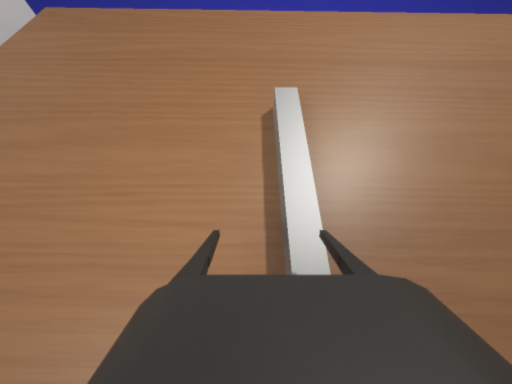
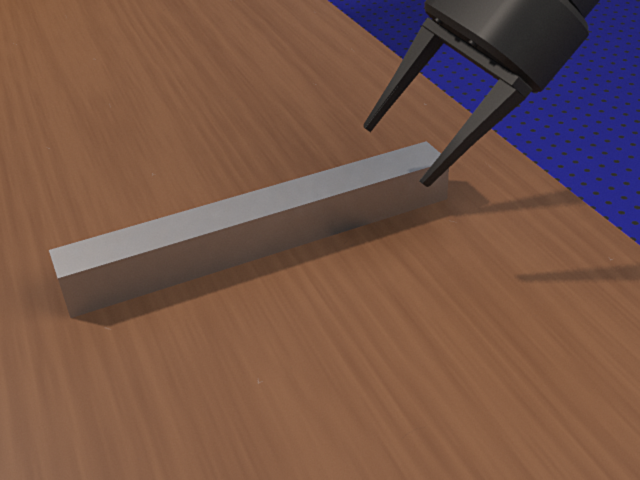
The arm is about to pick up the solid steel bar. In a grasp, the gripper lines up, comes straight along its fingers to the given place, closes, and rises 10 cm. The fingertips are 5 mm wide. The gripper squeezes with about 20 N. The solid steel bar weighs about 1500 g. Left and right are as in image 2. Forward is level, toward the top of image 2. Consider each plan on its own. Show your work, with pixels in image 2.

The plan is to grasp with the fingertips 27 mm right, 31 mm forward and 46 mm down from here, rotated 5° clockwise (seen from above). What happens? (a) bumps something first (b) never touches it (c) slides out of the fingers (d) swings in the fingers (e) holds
Open fingertips: (411, 165) and (455, 218)
Their height above the table: 10 mm
Way in: clear.
The fingers overlap it by 17 mm from their tips.
Width at the pads: 27 mm
Once gripped, the pads press on it head-on.
Weight: about 1500 g
Center of mass: (262, 222)
That's more twist than the pads can resist.
Answer: d

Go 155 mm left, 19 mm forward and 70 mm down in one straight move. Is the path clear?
Path of the gripper's tip: (393, 155) to (147, 244)
Height above the table: 56 mm to -14 mm
After 103 mm, a finger hits the solid steel bar at (253, 238).
Answer: No.
